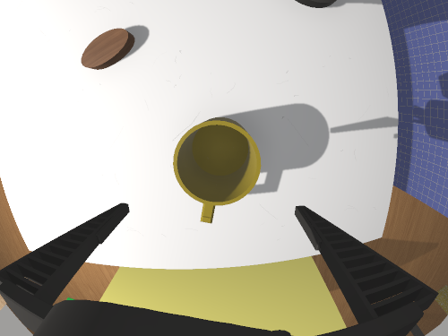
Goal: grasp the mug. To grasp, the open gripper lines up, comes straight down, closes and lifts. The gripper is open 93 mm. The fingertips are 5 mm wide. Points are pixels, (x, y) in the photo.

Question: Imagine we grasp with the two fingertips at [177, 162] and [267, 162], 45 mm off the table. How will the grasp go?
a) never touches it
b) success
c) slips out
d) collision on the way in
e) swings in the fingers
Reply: b
